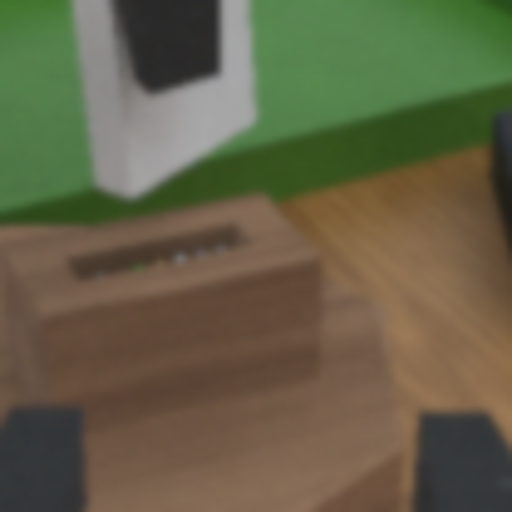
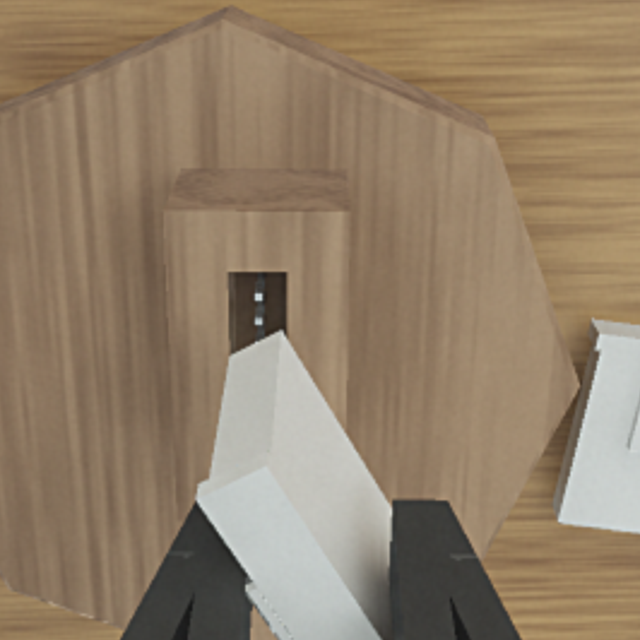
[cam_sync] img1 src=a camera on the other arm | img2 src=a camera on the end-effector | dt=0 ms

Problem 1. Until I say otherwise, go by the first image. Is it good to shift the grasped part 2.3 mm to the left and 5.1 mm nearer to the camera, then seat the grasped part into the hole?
Not yet. That move goes the wrong way. Tilt the grasped part's back end 3° to the right, pivoting on its leading end. Turn it 29° clockwise, as seen from its back end. Shift the grasped part 2.3 mm to the left and 5.1 mm further from the camera. Then push it straight in.

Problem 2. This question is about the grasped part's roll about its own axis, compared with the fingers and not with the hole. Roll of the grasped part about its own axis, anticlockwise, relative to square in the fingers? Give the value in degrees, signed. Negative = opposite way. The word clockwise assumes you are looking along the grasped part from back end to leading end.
29

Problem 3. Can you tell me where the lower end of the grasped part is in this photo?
[178, 155]

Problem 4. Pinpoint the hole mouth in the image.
[160, 251]

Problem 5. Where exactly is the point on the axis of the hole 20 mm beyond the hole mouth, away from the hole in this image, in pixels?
[154, 88]

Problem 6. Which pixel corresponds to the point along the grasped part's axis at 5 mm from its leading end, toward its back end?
[174, 112]

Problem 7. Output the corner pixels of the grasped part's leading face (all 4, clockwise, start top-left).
[96, 188], [220, 113], [255, 123], [132, 201]

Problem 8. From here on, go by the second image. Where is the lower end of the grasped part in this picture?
[314, 435]

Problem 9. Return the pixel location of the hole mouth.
[258, 375]

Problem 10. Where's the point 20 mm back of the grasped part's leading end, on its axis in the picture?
[311, 569]

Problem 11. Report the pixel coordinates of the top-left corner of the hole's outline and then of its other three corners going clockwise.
[227, 271], [287, 272], [287, 471], [232, 470]

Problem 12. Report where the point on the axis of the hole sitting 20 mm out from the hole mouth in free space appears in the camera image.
[247, 468]

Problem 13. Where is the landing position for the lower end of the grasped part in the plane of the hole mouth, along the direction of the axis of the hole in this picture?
[316, 371]

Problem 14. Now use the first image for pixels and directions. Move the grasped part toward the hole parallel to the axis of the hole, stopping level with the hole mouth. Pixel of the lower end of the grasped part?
[181, 273]

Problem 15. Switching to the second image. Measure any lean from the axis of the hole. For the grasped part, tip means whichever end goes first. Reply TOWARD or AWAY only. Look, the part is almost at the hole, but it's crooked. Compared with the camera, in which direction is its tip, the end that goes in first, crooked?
TOWARD

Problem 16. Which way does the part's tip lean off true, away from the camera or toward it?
Toward

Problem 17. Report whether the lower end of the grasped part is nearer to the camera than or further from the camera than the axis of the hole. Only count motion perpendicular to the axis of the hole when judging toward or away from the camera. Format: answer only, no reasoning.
nearer

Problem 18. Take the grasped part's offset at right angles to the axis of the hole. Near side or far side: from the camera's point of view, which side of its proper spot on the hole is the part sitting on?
Near side
